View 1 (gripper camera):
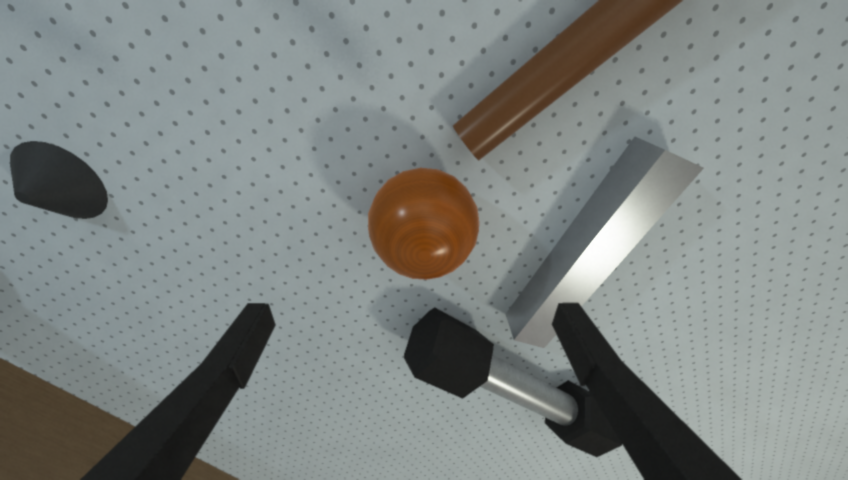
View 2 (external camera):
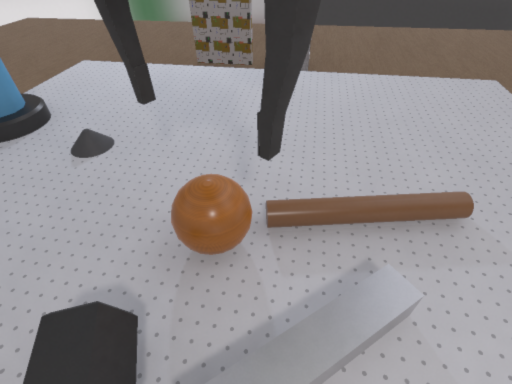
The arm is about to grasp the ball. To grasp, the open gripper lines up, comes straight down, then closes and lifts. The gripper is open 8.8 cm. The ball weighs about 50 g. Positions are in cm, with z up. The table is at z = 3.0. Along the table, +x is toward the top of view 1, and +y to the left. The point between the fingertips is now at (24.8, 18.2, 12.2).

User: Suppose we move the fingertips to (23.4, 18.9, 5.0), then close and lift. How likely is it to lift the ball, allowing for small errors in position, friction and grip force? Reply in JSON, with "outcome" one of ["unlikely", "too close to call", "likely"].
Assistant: {"outcome": "too close to call"}
